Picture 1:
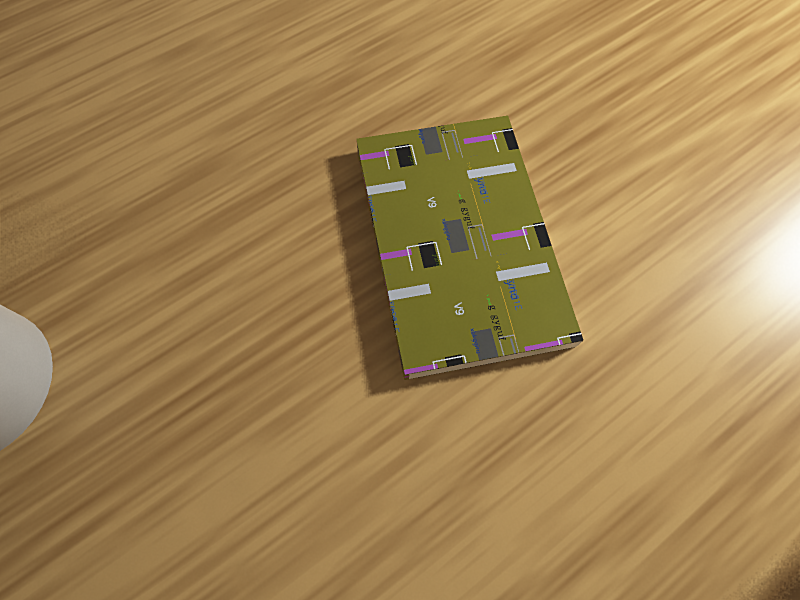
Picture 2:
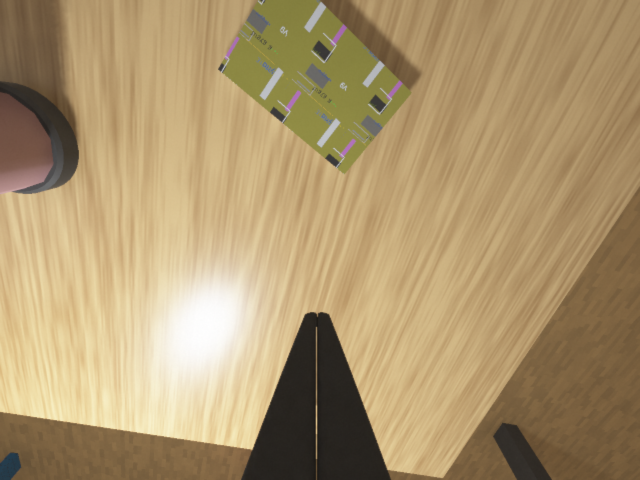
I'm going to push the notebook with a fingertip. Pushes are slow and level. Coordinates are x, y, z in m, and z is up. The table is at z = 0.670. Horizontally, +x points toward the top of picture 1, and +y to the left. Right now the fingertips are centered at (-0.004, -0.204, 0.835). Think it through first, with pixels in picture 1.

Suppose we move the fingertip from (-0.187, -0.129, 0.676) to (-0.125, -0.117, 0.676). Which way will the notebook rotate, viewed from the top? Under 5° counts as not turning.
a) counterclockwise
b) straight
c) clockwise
Center of mass: (460, 237)
Path: (460, 436) to (429, 304)
Looking along the push, its line passes 0.023 m left of the center of mass.
Pushing on the left turns it clockwise.
Answer: c
